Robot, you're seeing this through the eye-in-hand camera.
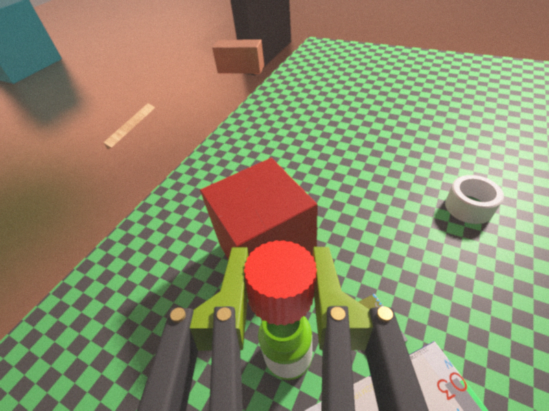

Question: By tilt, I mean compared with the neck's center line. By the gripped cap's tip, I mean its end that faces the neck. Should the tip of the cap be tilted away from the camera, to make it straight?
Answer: Yes
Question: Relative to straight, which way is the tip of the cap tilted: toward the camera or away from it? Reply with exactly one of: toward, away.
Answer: toward
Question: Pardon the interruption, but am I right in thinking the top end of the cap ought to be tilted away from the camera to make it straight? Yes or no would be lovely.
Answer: No
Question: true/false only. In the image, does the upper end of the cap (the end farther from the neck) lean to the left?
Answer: false
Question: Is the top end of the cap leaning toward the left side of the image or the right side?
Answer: Right side
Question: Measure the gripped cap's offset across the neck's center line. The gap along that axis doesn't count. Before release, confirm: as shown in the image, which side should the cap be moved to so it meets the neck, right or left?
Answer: Left
